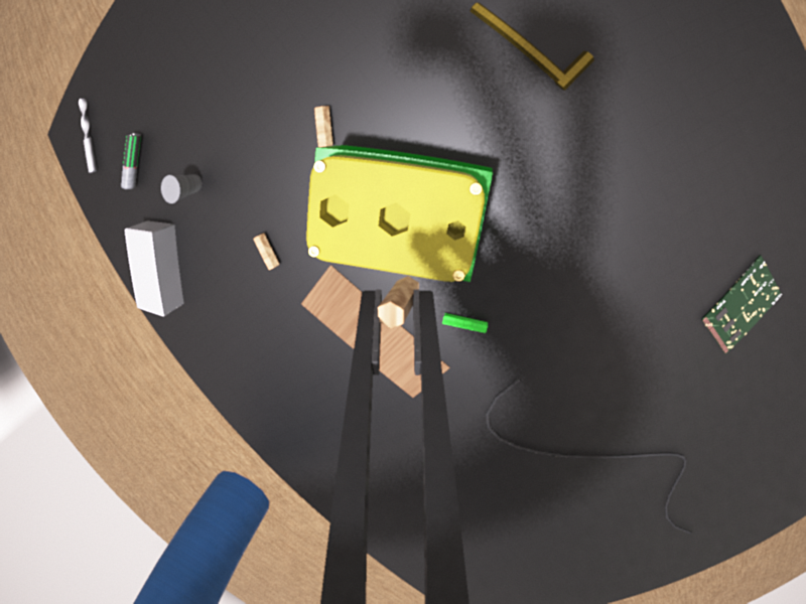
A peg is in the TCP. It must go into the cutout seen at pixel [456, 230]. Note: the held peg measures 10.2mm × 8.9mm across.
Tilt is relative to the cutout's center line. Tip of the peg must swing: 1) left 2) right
1
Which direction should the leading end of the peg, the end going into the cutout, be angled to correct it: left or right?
left
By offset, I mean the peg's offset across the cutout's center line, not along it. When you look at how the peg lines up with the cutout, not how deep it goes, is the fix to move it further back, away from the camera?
No
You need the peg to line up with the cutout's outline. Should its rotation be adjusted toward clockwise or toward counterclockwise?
It should be adjusted toward clockwise.
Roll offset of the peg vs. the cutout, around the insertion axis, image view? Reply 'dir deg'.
ccw 8
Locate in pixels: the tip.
(408, 287)
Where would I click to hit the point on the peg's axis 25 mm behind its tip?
(391, 313)
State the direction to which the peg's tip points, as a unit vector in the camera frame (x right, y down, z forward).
[0.23, -0.39, 0.89]
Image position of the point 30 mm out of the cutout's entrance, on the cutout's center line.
(456, 247)
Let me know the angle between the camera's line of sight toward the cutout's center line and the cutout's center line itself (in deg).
14°
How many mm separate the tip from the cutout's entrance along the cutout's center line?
Hard to tell from nearly end-on: about 31 to 51 mm. A look from the side would settle it.
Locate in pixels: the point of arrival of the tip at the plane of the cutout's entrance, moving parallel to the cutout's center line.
(418, 253)
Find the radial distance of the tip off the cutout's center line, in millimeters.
22.9 mm
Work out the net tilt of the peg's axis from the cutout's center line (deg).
6°
